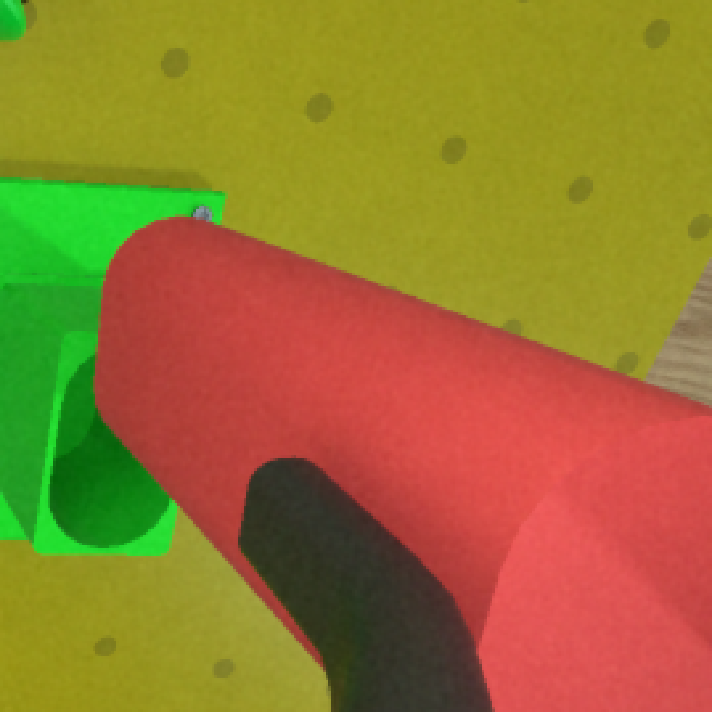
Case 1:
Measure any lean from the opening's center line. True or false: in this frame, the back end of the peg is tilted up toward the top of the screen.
False
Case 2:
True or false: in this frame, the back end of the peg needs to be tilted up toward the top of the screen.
True
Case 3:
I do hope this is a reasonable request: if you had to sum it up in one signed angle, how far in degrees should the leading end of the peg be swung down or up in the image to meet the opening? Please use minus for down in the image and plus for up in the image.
-2°
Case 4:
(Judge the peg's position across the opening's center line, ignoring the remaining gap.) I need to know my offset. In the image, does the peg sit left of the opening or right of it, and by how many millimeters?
Right of it, 3.8 mm
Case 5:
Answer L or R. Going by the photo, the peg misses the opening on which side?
R
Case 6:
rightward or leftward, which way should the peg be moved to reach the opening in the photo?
leftward
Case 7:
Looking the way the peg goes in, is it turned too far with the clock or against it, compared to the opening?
Against it
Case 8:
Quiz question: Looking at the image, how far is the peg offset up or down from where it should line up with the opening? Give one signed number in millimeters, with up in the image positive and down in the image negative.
+23.0 mm
